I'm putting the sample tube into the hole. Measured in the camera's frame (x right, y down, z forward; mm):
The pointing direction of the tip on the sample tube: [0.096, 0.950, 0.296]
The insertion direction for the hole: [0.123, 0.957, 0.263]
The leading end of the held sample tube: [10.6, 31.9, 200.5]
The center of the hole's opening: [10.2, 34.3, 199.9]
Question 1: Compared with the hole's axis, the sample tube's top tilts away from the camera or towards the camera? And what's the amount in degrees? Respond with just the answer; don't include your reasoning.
Towards, 2°

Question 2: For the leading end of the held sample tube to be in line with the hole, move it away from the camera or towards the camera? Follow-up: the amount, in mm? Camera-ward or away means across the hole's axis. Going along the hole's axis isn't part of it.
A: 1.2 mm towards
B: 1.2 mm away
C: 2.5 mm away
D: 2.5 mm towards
A

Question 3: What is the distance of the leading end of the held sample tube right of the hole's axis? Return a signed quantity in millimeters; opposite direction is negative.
0.7

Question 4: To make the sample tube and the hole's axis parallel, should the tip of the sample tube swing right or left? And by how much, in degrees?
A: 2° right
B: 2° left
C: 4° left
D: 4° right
A
